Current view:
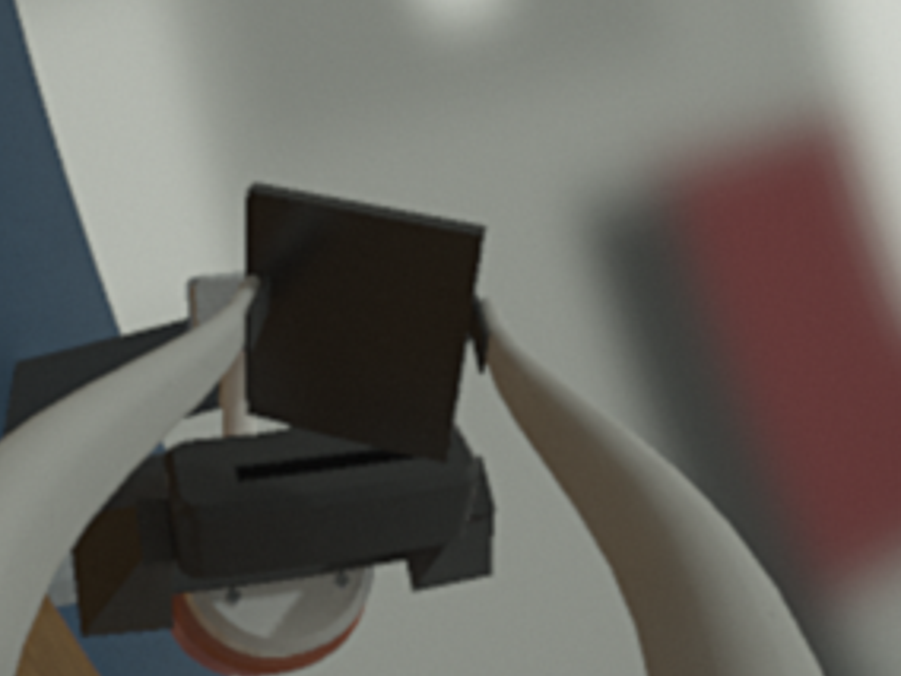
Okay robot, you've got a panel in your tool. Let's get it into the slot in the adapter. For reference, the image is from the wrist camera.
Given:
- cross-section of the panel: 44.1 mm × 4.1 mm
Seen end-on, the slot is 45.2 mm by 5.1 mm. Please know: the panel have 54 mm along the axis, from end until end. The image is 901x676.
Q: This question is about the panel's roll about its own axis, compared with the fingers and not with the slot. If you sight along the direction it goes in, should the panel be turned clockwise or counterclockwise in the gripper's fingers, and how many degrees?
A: Counterclockwise, 13 degrees
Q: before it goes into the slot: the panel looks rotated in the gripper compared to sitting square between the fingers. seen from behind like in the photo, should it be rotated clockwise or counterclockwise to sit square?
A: counterclockwise
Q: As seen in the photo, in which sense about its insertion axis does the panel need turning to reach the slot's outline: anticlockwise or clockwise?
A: anticlockwise
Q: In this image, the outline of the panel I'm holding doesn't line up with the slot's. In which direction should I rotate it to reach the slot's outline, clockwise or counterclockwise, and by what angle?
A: Counterclockwise, 32°.
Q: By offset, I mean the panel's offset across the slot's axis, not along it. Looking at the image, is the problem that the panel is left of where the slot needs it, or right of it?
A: It's right of it.
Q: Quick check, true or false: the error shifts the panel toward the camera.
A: True
